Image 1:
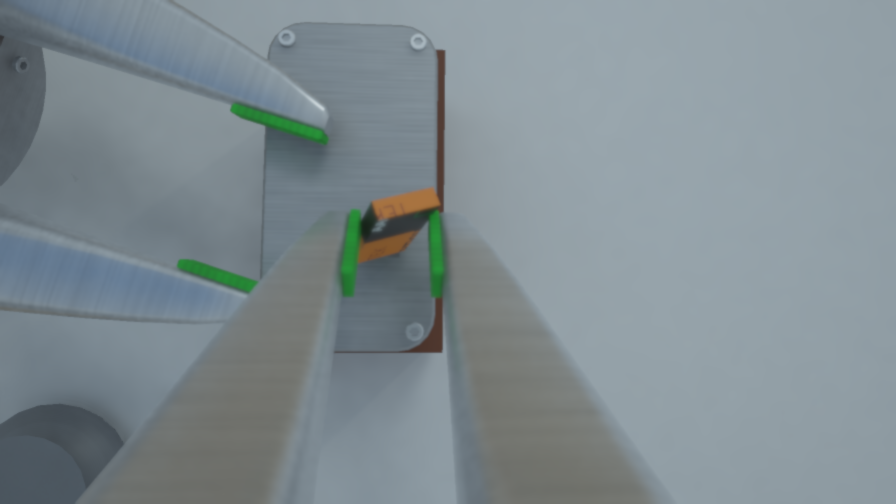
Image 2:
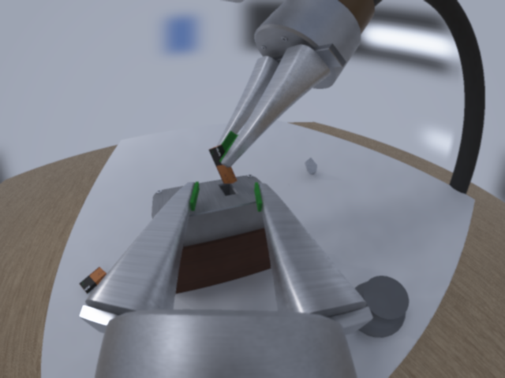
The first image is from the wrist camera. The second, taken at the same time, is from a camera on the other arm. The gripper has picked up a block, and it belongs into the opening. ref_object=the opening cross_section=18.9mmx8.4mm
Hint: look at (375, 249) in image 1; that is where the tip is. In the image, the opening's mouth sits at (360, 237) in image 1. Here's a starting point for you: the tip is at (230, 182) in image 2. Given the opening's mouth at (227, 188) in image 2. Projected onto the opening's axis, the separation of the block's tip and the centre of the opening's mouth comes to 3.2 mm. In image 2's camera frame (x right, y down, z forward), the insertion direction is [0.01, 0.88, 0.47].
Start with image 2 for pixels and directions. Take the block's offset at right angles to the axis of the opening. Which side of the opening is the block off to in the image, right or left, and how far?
Right, 2.3 mm
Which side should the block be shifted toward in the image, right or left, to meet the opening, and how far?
Left, 2.3 mm
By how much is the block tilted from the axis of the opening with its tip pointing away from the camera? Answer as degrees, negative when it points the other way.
-12
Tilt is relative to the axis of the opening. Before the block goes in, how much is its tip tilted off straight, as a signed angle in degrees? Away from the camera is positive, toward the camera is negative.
-12°
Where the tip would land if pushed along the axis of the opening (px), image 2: (230, 185)
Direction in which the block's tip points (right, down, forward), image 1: [-0.33, 0.35, 0.88]
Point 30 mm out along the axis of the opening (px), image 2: (225, 152)
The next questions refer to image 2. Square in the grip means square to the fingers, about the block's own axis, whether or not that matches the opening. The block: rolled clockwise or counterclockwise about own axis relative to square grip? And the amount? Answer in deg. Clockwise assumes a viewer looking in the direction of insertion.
Counterclockwise, 21°
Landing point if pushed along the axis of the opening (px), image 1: (376, 250)
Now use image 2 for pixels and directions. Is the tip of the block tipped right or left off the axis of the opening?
Right
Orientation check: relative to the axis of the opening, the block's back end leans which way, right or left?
Left
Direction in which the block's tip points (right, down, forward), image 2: [0.37, 0.88, 0.29]
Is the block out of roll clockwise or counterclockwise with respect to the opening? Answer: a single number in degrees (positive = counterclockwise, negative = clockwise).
19
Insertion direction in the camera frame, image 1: [-0.05, 0.08, 1.00]
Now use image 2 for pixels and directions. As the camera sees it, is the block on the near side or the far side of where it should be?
the far side
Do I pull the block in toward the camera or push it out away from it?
Pull it in toward the camera, 5.1 mm.
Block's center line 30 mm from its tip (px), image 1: (405, 204)
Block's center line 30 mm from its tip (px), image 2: (215, 148)
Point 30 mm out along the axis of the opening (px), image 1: (347, 226)
